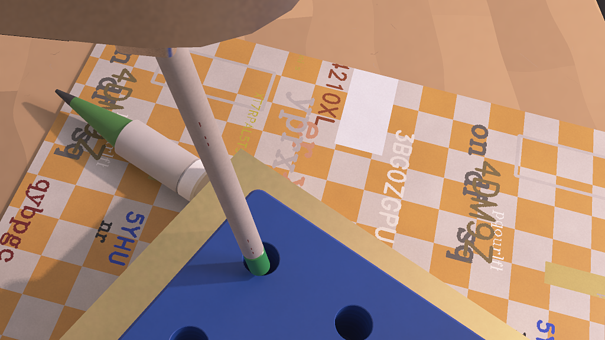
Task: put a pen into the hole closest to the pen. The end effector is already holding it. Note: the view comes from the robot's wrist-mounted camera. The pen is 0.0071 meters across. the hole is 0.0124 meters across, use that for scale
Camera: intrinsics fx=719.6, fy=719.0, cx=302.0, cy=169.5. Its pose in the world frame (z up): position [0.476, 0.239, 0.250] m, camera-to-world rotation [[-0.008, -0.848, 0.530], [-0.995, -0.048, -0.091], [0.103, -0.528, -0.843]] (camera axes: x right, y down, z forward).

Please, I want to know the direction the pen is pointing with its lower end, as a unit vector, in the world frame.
[-0.02, -0.23, -0.97]
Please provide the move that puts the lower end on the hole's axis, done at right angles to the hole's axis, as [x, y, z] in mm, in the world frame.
[4.2, -0.3, 0.0]
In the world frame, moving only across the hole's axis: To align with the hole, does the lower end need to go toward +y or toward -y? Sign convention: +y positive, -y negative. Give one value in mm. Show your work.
Move to the right ≈ 0.0 mm, along [-0.09, -1.00, 0.00]
Move away from the viewer ≈ 4.2 mm, along [1.00, -0.09, 0.00]
y: 0.0 × -1.0 + 4.2 × -0.09 = -0.4 mm
Final answer: -0.4
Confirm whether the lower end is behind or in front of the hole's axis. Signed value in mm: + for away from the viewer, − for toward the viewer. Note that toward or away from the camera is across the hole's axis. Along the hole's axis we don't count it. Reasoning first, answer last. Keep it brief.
Lower end at (260,267), hole at (261,258)
Gap along the axis ≈ 1.8 mm
Pushed straight in, it lands at (259,269)
Its miss has a component of 11.4 px toward the viewer
Scale that way ≈ 2.74 px/mm
Offset = 11.4 / 2.74 = 4.2 mm
Final answer: -4.2
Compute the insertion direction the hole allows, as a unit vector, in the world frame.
[0.00, 0.00, -1.00]
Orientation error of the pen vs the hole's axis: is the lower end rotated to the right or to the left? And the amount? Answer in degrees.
13 degrees right
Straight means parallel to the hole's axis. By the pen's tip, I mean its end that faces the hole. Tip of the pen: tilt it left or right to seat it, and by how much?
Left by 13°
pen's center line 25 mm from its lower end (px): (245,231)
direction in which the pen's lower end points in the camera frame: [0.13, 0.54, 0.83]
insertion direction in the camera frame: [-0.10, 0.53, 0.84]
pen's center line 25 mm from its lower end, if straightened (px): (264,233)
